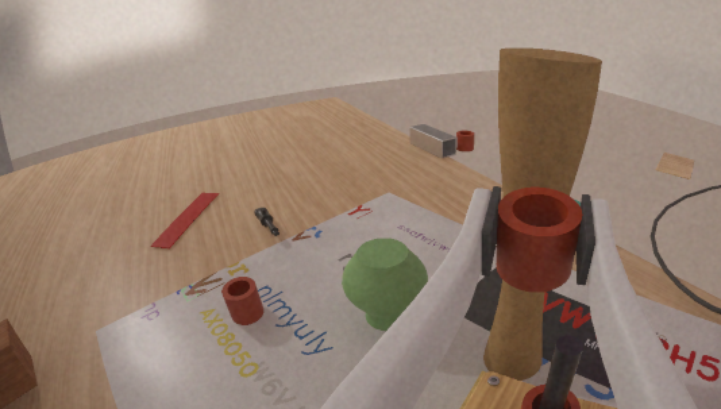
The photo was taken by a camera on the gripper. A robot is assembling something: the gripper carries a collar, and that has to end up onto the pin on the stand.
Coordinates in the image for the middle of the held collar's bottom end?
x=533, y=265
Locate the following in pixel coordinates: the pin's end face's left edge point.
x=556, y=342
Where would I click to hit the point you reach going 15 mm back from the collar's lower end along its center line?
x=539, y=219
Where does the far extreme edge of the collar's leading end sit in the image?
x=540, y=242
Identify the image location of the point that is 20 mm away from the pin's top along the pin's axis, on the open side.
x=584, y=291
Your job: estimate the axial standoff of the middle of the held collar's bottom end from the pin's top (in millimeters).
22.0 mm
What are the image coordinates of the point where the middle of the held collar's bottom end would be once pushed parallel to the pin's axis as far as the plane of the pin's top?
x=524, y=325
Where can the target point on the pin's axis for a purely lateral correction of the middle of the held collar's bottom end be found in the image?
x=585, y=285
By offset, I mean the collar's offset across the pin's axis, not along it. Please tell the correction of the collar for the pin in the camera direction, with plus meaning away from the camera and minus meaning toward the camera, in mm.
-4.5 mm
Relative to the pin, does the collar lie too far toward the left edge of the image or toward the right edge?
It lies too far toward the left edge.
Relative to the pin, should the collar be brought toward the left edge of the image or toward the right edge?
It should be brought toward the right edge.
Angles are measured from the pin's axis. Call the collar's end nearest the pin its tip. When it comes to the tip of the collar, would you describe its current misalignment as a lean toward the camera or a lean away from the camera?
Away
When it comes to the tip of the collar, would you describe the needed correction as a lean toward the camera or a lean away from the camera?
Toward
